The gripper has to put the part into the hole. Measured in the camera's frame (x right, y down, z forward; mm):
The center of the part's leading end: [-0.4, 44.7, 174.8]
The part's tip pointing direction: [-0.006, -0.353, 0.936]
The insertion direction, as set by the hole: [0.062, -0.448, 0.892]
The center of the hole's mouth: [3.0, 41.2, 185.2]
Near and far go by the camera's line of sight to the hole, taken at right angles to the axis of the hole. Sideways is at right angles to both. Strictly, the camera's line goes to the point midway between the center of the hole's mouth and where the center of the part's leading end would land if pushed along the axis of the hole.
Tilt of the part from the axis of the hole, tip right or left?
left
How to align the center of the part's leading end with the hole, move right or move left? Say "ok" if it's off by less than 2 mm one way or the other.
right
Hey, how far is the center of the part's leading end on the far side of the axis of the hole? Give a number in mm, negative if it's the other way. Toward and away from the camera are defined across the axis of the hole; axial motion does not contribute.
-1.4
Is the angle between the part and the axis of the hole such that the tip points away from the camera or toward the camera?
away
